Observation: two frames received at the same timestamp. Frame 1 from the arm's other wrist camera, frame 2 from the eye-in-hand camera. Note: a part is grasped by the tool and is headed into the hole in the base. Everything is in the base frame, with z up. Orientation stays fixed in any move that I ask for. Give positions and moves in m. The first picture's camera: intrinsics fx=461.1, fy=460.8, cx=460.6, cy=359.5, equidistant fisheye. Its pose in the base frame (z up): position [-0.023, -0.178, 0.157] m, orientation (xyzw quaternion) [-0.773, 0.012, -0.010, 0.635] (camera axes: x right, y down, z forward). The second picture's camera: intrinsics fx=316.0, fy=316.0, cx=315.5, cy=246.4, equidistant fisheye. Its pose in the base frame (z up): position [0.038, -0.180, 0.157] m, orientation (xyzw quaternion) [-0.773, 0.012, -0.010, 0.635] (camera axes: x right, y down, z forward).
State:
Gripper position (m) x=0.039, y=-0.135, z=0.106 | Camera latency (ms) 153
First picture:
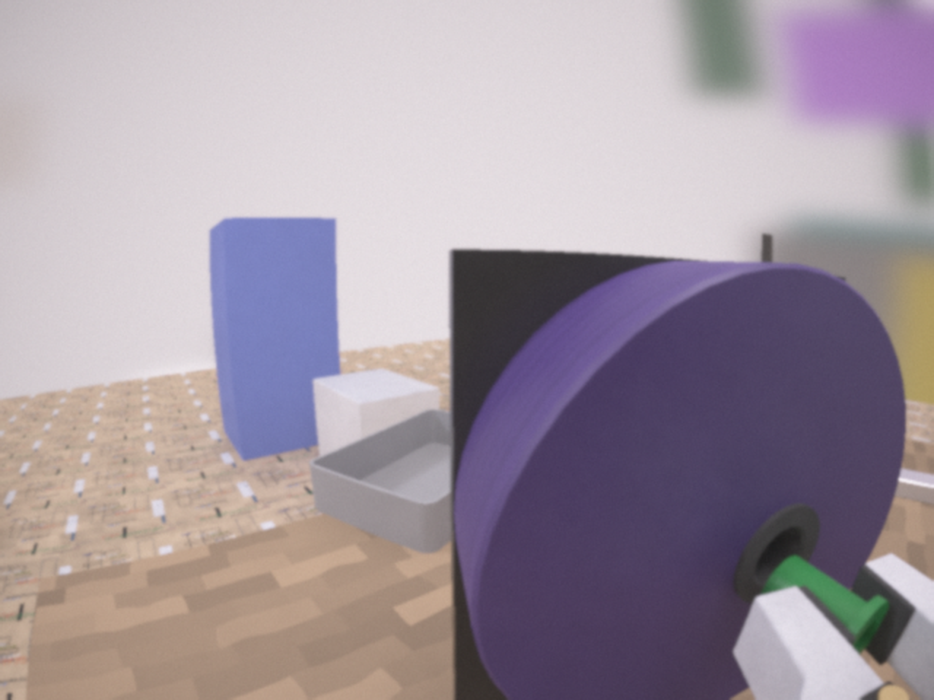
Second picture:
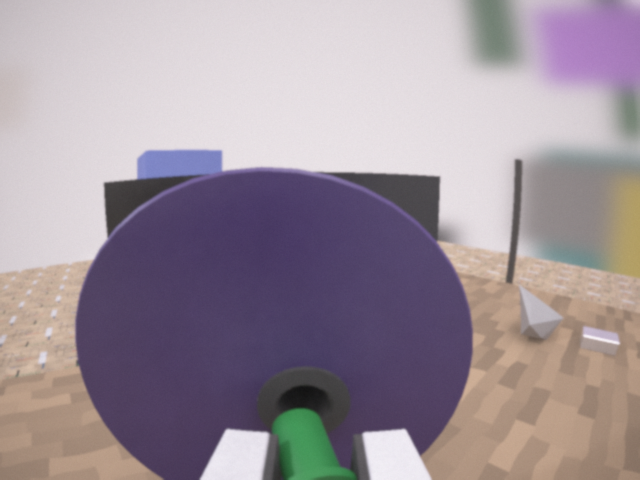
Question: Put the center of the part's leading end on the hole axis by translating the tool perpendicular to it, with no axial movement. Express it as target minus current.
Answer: x=0.002, y=0.000, z=0.003
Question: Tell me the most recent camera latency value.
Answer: 153 ms
